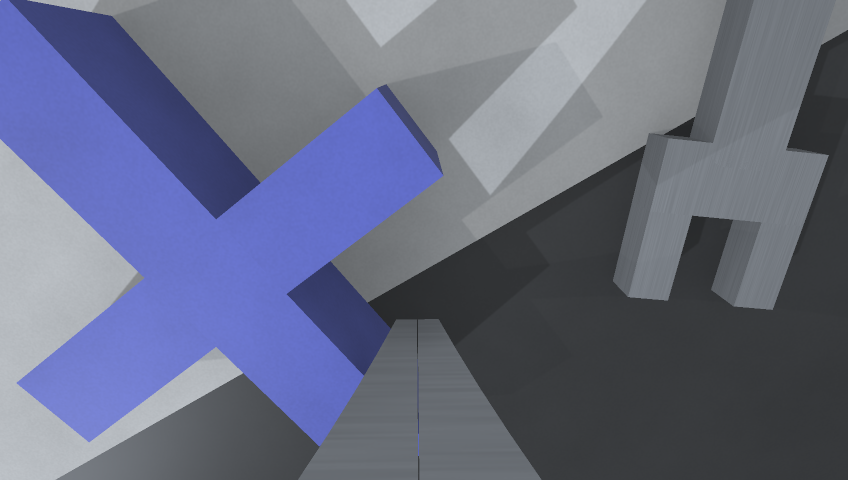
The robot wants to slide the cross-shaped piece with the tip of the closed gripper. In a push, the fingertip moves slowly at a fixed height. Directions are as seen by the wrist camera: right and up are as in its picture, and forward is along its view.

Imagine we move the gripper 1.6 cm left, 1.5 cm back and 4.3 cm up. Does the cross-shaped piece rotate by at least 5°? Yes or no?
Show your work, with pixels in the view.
The push goes from (417, 331) to (348, 161).
In the view, it goes mostly up.
The center of mass is at (241, 258). Projected to the push's height, it's at (237, 262).
The push's line passes right of the center of mass.
Pushing up, right of the center of mass, turns it counterclockwise.
Answer: Yes

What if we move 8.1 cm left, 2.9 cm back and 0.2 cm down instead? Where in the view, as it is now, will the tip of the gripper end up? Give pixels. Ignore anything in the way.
(28, 367)

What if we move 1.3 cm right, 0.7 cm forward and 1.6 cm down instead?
(464, 382)

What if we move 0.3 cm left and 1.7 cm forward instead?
(408, 320)

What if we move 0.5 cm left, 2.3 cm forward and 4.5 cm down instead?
(403, 462)
